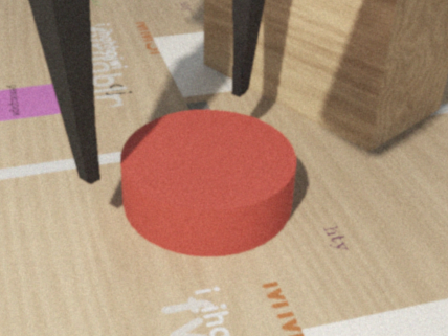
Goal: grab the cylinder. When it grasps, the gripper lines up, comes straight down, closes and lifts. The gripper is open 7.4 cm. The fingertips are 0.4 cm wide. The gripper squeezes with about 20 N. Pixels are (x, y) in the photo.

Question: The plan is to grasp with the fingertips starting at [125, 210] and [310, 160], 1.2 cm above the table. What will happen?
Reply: It's held firmly, and lifts cleanly.
